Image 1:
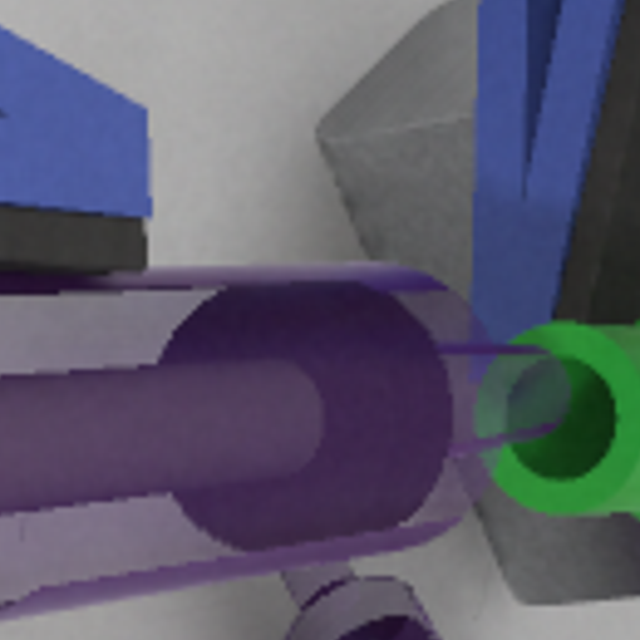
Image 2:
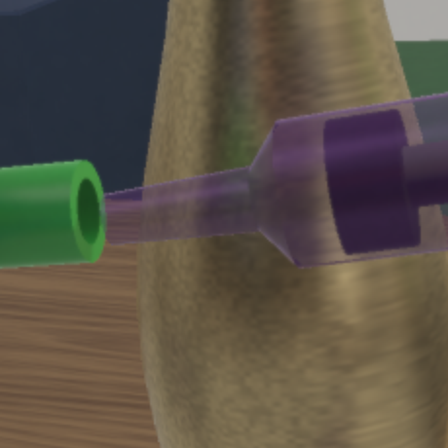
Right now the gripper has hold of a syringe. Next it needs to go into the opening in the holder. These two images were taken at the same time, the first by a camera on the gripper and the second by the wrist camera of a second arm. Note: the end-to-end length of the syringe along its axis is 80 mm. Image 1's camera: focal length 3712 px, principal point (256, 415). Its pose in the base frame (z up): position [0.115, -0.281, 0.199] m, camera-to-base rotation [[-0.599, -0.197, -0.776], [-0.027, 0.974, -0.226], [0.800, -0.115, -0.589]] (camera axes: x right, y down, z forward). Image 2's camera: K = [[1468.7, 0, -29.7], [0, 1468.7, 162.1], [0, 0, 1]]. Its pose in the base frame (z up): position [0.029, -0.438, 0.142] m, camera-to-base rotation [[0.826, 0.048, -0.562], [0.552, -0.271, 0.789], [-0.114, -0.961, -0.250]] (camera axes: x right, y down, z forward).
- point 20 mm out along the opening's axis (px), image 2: (300, 194)
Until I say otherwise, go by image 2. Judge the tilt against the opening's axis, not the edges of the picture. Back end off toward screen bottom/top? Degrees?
Toward screen top, 3.5°
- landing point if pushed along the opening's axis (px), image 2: (85, 221)
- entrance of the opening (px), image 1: (560, 418)
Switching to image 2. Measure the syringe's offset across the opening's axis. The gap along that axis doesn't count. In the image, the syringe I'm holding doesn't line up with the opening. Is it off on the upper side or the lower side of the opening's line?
lower
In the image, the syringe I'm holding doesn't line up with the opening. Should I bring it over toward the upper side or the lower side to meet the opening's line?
upper
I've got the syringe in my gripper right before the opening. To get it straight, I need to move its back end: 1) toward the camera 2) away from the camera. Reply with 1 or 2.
1
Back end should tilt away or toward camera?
toward
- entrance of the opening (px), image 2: (88, 211)
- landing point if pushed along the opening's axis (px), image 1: (548, 392)
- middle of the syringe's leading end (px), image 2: (108, 219)
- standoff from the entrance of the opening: 2.3 mm
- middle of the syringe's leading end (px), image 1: (526, 391)
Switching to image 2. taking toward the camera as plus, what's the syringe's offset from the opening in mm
+1.2 mm
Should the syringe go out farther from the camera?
Yes
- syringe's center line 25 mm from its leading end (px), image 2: (383, 180)
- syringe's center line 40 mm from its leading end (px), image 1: (117, 433)
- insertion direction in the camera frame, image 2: [-0.91, 0.09, 0.41]
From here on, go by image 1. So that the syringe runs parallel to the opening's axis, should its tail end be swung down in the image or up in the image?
up
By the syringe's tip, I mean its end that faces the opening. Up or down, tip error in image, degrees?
Up 3.0°
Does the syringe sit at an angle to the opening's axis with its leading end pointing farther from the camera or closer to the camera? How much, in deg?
farther, 3.1 deg
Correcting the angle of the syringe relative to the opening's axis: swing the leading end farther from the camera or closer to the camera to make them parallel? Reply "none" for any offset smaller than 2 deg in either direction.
closer
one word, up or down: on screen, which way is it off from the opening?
up
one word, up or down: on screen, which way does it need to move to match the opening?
down
